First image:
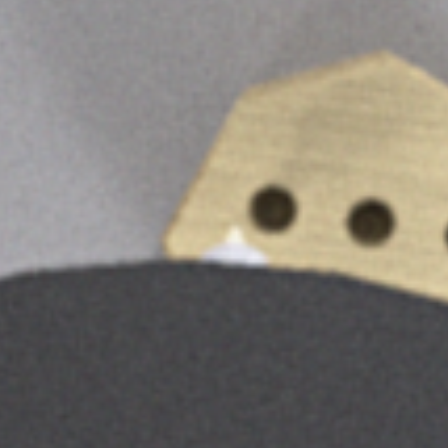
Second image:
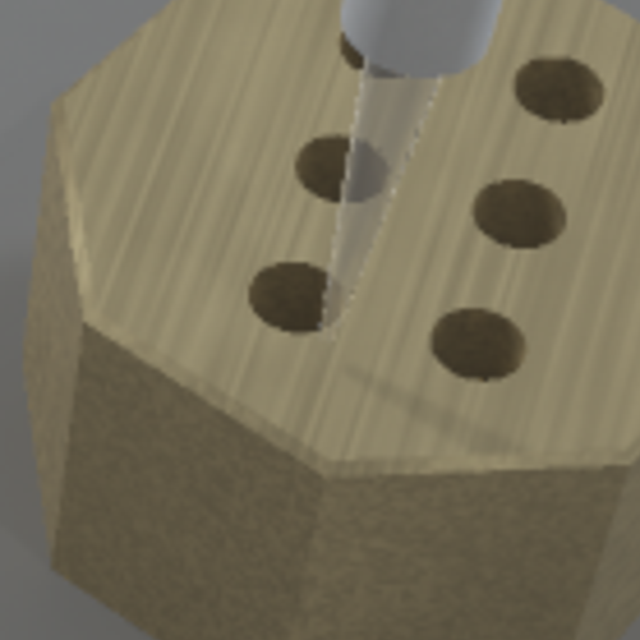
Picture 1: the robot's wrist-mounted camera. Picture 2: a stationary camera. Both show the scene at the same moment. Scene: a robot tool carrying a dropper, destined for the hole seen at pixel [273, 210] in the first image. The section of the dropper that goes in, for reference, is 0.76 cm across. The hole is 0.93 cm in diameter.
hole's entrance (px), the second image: (296, 297)

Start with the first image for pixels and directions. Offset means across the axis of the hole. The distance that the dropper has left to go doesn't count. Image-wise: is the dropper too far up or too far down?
Too far down

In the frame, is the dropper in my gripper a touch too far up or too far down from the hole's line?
down
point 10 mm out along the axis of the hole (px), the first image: (271, 218)
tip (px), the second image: (326, 336)
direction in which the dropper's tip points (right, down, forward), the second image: [-0.09, 0.54, 0.84]
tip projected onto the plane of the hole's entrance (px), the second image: (323, 354)

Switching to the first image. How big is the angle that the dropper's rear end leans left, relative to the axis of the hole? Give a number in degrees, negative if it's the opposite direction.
-2
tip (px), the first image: (235, 230)
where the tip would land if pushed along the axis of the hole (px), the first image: (236, 228)
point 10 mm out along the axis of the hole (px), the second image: (310, 223)

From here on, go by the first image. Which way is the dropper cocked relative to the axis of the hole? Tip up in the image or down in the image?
up

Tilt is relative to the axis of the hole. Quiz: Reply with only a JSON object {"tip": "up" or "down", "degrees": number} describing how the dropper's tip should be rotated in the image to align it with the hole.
{"tip": "down", "degrees": 3}
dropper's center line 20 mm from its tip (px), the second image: (371, 180)
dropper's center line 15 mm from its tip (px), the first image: (234, 250)
